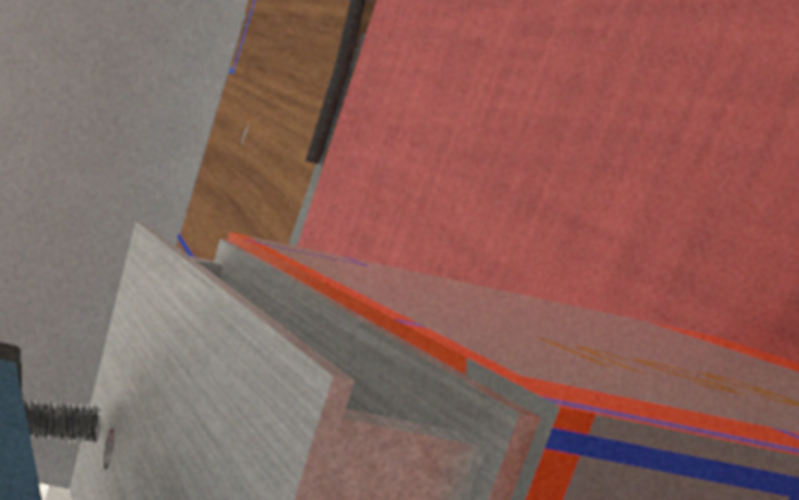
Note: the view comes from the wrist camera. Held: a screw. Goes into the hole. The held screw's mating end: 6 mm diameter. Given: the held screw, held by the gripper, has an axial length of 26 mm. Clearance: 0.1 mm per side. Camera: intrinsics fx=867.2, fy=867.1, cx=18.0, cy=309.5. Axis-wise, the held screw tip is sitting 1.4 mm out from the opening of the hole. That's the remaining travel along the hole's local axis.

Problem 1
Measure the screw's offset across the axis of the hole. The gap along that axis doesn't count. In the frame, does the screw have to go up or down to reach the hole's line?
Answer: It has to go down in the frame.
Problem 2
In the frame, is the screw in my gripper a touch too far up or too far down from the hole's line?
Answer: up
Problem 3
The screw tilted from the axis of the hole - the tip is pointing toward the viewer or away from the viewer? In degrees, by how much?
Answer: 1 degree toward
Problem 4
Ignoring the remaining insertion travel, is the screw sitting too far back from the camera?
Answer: Yes.
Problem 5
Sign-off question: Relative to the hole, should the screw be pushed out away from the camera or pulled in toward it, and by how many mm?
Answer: In toward the camera, 4 mm
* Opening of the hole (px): (108,449)
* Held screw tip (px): (97,424)
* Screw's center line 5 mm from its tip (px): (64,422)
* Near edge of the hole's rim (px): (113,450)
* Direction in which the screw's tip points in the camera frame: [0.99, 0.10, 0.08]
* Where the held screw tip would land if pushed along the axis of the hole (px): (106,426)
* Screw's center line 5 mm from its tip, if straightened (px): (65,418)
